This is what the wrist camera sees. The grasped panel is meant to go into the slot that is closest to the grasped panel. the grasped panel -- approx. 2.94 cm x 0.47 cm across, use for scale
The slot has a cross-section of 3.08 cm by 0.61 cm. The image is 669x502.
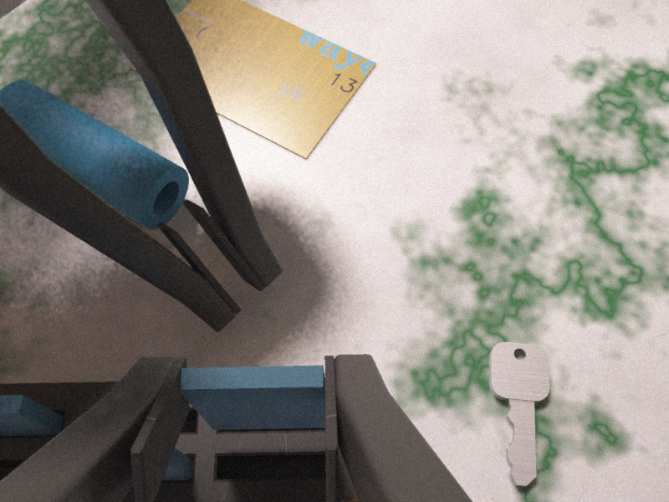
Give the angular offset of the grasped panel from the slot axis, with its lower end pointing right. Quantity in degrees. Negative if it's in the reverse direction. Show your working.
Lower end at (270, 419)
30 mm back along its center line: (257, 389)
If it were straight, that would be at (258, 392)
The difference has a component of 0.9 px left
At about 4.6 px/mm, that's 0.9 / 4.6 = 0.2 mm
Its upper end leans asin(0.2 / 30) = 0° that way
Answer: 0
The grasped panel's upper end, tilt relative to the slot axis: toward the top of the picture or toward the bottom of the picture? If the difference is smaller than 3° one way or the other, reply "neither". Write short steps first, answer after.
Lower end at (270, 419)
30 mm back along its center line: (257, 389)
If it were straight, that would be at (258, 392)
The difference has a component of 3.0 px toward the top of the picture
At about 4.59 px/mm, that's 3.0 / 4.59 = 0.7 mm
Its upper end leans asin(0.7 / 30) = 1° that way, so its lower end points toward the bottom of the picture
Answer: neither
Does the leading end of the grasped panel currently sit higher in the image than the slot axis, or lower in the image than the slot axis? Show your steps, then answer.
Lower end at (270, 419), slot at (275, 419)
Gap along the axis ≈ 11.4 mm
Pushed straight in, it lands at (274, 427)
Its miss has a component of 8.5 px toward the bottom of the picture
Scale that way ≈ 3.7 px/mm
Offset = 8.5 / 3.7 = 2.3 mm
Answer: lower
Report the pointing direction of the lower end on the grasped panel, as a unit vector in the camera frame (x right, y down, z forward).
[0.01, 0.44, 0.90]
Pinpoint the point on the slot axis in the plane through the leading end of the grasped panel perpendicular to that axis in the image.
(271, 410)
